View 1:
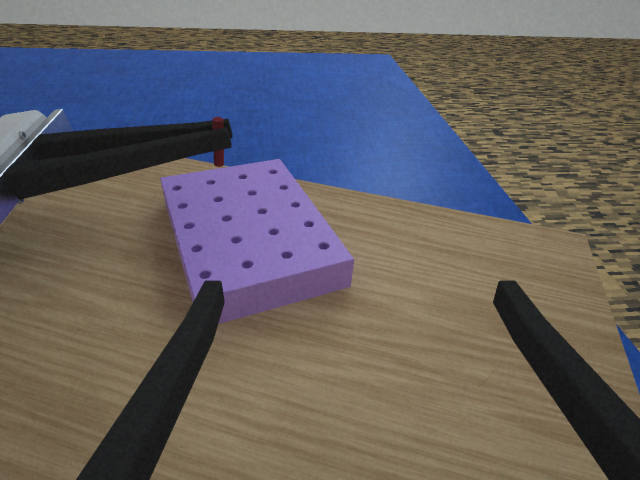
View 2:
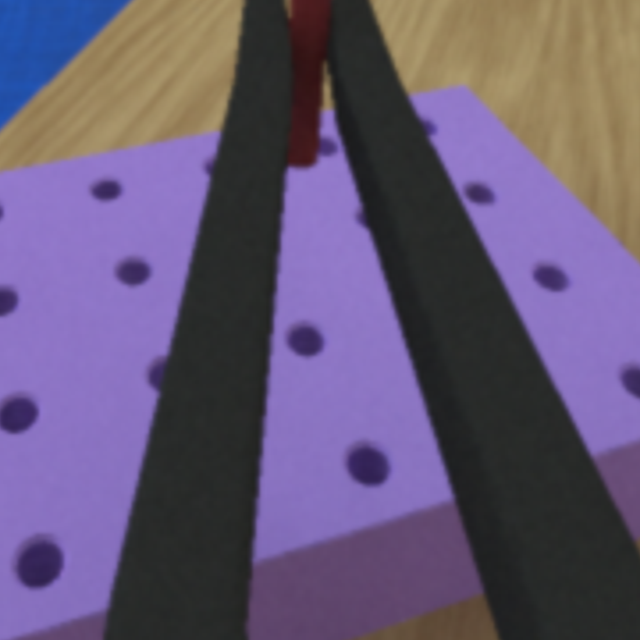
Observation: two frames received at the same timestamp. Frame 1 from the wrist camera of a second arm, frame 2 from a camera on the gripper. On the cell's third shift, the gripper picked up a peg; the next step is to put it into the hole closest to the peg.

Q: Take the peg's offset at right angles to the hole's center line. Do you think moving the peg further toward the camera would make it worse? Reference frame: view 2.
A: Yes
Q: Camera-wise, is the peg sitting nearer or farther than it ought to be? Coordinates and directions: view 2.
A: nearer
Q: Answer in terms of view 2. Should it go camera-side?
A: No.
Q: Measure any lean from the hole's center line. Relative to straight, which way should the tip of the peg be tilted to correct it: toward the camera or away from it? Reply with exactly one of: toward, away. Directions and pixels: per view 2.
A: away
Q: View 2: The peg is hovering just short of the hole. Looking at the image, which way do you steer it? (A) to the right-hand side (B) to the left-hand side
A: A
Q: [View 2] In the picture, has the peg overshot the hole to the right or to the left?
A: It has overshot to the left.
